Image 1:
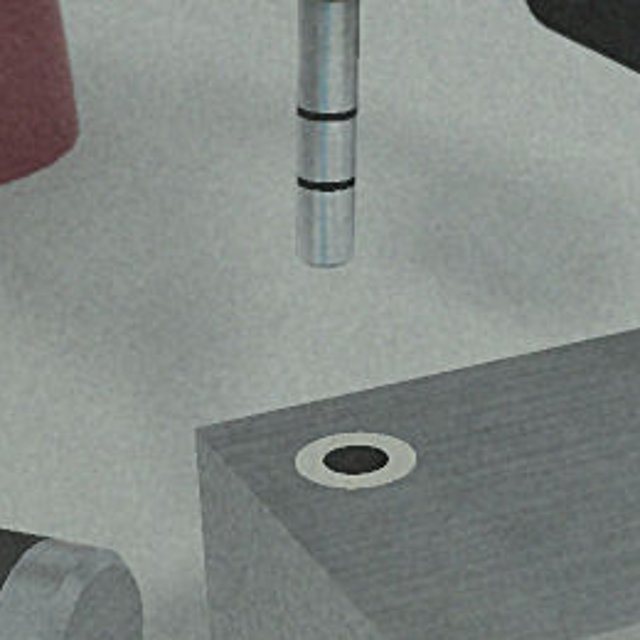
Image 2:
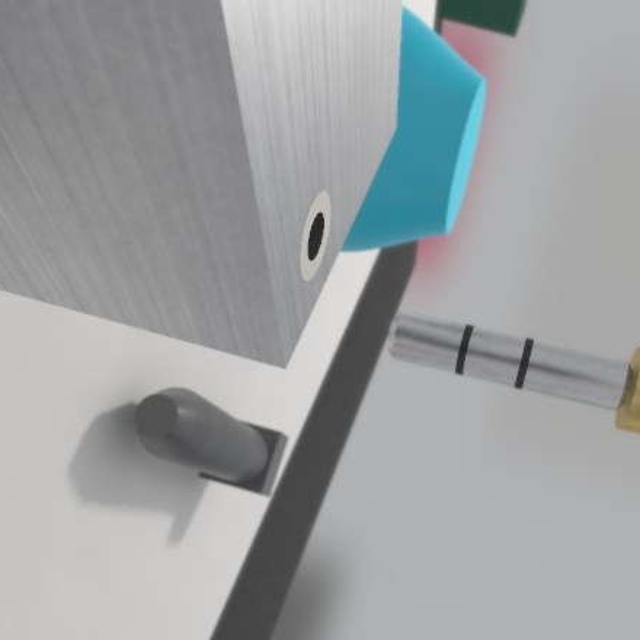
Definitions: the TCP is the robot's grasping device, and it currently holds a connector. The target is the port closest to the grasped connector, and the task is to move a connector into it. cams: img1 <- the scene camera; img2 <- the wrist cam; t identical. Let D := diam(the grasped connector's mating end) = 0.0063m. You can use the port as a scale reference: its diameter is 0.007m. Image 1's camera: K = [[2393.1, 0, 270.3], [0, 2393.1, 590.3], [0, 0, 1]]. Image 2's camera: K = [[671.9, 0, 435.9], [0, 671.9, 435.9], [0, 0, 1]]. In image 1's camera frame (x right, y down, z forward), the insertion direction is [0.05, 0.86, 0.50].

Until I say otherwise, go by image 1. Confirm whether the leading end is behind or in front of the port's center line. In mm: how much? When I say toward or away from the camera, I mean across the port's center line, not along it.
16.1 mm behind
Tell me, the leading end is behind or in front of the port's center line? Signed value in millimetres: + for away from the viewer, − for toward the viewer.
16.1
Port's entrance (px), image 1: (355, 459)
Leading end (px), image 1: (324, 261)
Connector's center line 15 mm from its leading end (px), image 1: (326, 126)
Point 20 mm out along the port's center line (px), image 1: (349, 283)
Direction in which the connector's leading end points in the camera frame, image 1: [-0.01, 0.88, 0.48]
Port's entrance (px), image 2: (315, 236)
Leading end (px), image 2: (392, 333)
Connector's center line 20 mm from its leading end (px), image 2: (547, 369)
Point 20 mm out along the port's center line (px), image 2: (449, 272)
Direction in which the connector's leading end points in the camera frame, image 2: [-0.97, -0.24, 0.09]
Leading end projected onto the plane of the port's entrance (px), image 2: (271, 300)
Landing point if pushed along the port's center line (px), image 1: (330, 395)
